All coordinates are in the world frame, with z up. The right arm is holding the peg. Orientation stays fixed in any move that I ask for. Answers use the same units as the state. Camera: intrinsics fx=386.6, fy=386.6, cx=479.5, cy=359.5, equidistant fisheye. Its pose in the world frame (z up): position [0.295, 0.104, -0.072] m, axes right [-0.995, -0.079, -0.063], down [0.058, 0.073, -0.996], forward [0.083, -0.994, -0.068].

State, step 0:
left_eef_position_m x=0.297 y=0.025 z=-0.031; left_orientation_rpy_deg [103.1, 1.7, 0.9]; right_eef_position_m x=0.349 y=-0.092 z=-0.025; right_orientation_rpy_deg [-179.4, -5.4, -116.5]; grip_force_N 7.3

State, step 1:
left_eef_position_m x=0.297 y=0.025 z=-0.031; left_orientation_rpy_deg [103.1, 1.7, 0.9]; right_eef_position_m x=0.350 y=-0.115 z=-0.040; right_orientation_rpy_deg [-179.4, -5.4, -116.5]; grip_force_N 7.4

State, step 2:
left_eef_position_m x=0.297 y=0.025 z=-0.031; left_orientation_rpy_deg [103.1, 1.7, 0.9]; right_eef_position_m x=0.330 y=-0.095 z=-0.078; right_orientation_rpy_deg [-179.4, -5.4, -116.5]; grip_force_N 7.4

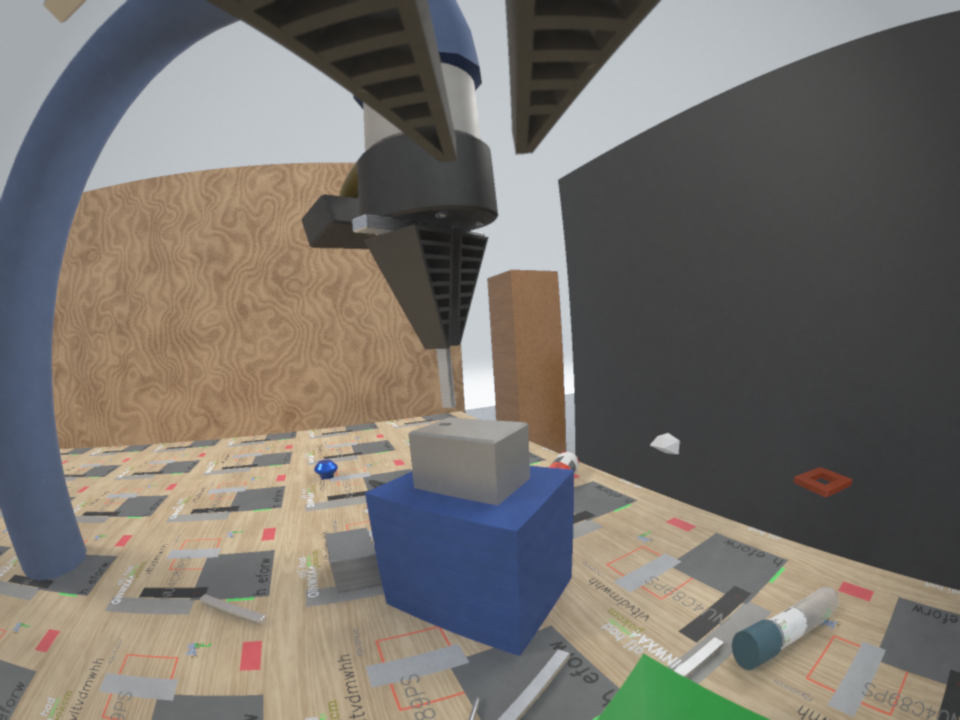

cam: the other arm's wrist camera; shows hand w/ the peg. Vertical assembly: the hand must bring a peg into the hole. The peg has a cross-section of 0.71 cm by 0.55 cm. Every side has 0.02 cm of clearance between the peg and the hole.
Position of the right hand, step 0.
x=0.349 y=-0.092 z=-0.025
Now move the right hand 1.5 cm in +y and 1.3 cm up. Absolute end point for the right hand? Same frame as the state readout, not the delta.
x=0.330 y=-0.080 z=-0.065
